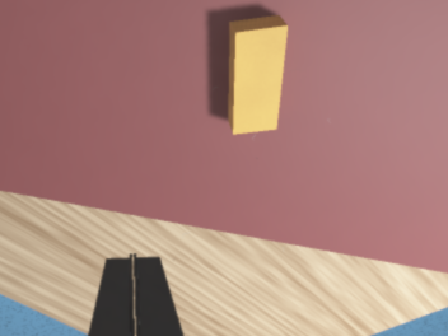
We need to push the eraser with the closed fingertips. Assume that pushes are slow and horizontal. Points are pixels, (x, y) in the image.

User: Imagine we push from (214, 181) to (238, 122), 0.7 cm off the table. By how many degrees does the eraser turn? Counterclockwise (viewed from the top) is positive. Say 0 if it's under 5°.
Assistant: 0
